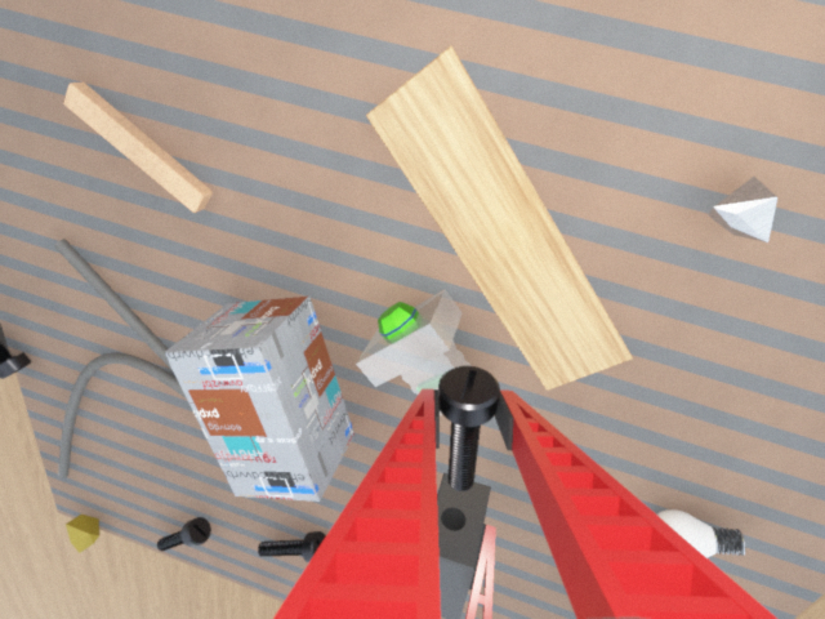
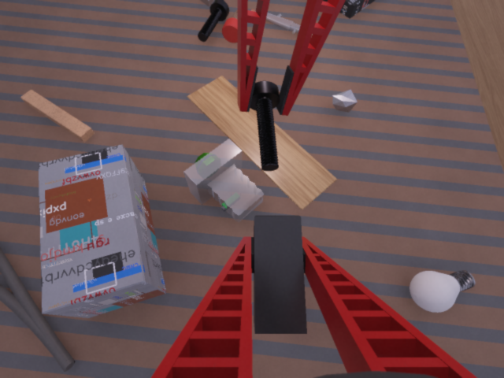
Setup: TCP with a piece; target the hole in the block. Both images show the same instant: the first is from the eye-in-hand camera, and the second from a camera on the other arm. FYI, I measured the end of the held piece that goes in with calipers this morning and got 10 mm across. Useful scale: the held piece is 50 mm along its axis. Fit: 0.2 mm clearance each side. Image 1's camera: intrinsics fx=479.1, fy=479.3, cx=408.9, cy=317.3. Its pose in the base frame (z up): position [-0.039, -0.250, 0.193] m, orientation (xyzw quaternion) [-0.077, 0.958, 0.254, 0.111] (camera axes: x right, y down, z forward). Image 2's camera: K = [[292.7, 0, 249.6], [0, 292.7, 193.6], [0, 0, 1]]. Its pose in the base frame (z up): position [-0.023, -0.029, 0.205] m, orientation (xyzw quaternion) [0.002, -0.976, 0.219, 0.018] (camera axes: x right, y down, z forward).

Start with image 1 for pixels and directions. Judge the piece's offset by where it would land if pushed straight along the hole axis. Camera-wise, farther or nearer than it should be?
Nearer
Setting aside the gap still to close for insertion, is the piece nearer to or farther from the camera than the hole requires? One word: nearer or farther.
nearer
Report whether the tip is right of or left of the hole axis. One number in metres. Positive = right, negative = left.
-0.0003
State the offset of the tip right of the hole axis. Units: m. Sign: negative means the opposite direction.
-0.0003
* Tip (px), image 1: [460, 480]
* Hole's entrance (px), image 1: [453, 518]
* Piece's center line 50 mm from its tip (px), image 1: [469, 384]
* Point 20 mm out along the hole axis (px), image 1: [459, 491]
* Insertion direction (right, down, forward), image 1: [-0.06, 0.79, 0.61]
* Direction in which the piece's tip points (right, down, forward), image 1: [0.01, 0.80, 0.61]
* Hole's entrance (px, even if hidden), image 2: [271, 222]
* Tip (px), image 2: [270, 168]
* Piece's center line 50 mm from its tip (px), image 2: [262, 90]
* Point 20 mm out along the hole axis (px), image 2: [270, 186]
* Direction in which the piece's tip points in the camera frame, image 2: [0.07, 0.95, -0.29]
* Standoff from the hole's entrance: 0.0299 m
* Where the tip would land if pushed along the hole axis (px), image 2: [271, 221]
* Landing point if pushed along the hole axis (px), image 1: [451, 522]
